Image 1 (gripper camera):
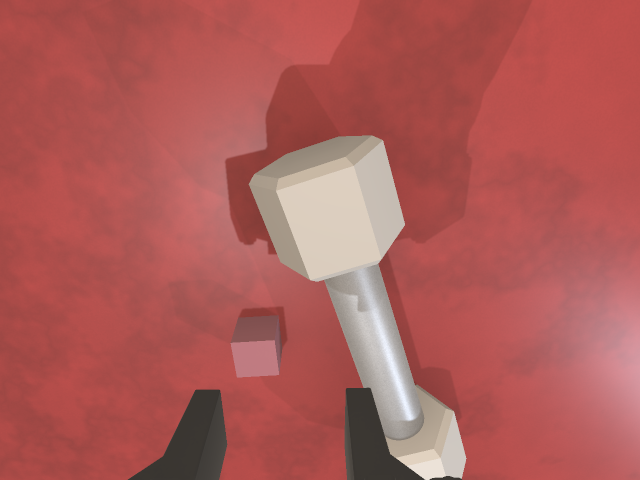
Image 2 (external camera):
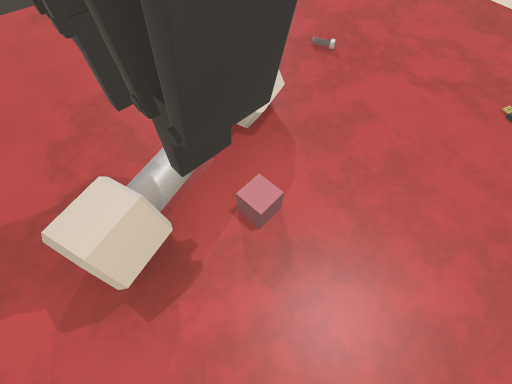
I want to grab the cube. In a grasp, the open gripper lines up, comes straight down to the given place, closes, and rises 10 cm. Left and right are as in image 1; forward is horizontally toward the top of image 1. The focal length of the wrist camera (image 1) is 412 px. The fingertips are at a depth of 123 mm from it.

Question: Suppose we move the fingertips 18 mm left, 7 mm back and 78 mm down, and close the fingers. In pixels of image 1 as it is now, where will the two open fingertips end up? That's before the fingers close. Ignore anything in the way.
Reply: (220, 299) and (296, 299)

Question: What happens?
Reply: The fingers miss it, and close on air.

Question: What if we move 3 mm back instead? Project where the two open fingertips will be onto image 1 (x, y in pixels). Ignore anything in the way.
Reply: (224, 426) and (344, 424)
